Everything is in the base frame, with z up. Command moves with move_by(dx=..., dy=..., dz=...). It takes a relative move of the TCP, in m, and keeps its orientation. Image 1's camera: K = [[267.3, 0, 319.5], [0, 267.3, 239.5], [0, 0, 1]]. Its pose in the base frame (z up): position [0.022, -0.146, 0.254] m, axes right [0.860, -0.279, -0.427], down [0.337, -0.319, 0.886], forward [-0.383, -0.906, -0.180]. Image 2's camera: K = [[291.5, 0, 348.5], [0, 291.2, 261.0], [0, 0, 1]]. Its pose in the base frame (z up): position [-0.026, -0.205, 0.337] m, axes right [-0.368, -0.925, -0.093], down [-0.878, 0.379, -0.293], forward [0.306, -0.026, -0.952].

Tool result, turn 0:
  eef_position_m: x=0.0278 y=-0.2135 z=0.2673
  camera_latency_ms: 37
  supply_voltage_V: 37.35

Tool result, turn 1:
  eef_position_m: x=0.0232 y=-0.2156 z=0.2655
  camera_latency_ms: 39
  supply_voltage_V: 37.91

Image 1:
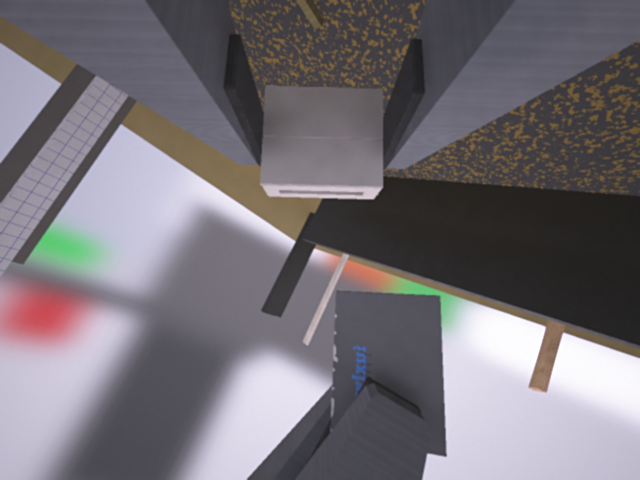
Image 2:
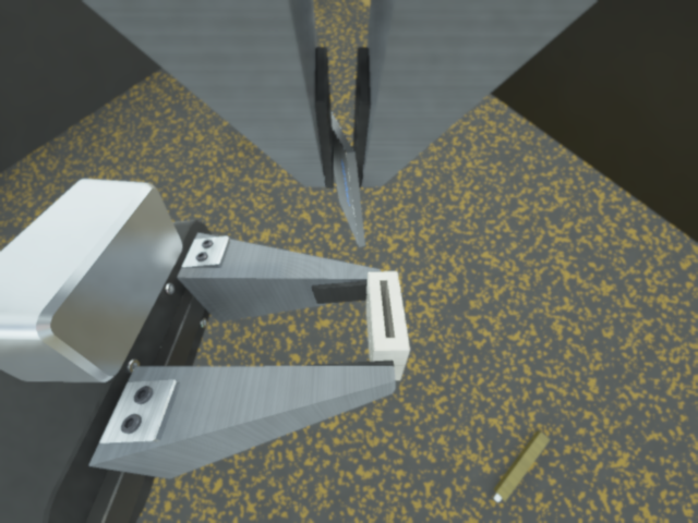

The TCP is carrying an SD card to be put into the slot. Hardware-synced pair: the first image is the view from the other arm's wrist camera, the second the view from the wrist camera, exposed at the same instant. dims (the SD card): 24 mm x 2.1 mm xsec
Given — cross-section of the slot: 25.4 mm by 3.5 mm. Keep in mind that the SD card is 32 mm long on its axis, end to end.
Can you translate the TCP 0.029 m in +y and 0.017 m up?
move_by(dx=0.0000, dy=0.0290, dz=0.0170)

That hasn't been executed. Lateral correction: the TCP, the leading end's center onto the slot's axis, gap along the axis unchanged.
move_by(dx=-0.0183, dy=-0.0069, dz=0.0055)

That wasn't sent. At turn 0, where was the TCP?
x=0.0278 y=-0.2135 z=0.2673
